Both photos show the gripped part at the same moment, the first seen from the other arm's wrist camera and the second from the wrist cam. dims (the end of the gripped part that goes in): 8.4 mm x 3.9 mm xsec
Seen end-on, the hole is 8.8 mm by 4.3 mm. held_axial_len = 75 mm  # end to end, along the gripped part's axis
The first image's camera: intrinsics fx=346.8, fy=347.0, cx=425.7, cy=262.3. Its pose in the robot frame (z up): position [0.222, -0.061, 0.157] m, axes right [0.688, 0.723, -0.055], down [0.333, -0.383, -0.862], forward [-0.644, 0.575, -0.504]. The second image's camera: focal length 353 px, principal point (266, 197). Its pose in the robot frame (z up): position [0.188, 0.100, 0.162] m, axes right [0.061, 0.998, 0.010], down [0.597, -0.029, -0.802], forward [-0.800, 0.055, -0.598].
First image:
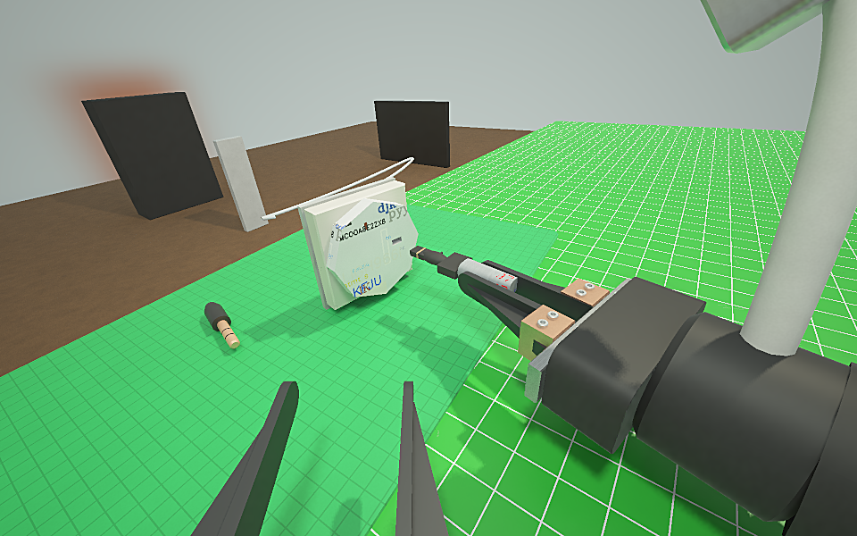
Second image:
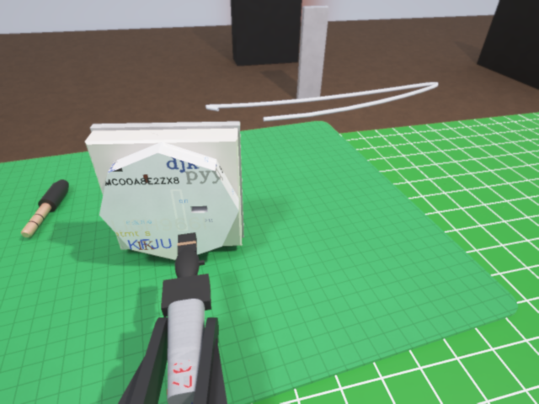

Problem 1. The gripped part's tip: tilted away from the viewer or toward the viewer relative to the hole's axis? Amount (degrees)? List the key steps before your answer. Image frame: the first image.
If it were straight, the gripped part would be seen about 47° from end-on
It's seen about 52° from end-on
Its back end leans 52 - 47 = 5° away from the viewer, so its tip points toward the viewer
=> Toward, 5 degrees

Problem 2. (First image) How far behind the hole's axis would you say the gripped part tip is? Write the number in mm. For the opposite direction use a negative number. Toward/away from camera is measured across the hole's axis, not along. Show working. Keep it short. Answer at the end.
The first image: tip at (413, 250), hole at (396, 241)
The second image: tip at (187, 236), hole at (199, 209)
Let g be the gap along the axis, d the offset away from the first image's camera, and s the offset downward in the first image
s ≈ 1.0 mm
In the first image it looks 12.9 mm out along the axis: 0.69 g + 0.72 d = 12.9
In the second image it looks -3.6 mm across the axis (right is positive): 0.89 d - 0.46 s = -3.6
Solving: g = 22.4 mm, d = -3.5 mm
=> -3.5

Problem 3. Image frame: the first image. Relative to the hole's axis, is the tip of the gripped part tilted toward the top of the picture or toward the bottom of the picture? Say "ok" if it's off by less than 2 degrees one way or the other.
Down

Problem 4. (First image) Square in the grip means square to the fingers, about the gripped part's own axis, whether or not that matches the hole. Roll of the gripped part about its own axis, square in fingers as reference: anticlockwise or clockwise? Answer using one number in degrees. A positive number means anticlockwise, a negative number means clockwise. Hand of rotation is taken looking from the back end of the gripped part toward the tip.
2
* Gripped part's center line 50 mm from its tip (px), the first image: (476, 273)
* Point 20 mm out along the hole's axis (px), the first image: (415, 249)
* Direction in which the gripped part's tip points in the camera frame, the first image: [-0.76, -0.29, 0.58]
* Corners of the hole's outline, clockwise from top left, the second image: (190, 206), (207, 205), (207, 212), (191, 212)
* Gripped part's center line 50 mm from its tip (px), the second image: (186, 329)
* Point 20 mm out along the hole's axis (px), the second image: (195, 235)
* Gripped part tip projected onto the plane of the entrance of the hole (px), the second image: (192, 207)
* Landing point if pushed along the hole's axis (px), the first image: (393, 240)
